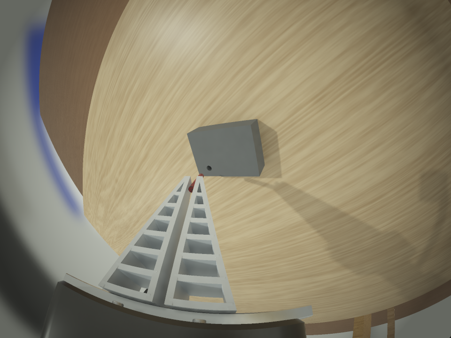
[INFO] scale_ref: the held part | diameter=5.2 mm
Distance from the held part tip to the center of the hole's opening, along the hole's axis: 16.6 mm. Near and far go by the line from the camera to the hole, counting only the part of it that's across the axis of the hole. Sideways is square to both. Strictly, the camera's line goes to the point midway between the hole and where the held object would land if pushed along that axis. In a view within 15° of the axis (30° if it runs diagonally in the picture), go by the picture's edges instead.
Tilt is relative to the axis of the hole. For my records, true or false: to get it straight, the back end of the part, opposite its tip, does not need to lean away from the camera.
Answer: False
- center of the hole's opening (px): (209, 168)
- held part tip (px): (201, 175)
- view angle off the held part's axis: 15°
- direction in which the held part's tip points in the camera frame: [0.03, -0.15, 0.99]
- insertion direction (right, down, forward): [0.40, -0.45, 0.80]
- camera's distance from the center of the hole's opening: 18.7 cm
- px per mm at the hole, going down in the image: 0.9
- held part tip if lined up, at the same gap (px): (201, 176)
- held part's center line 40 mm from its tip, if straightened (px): (177, 199)
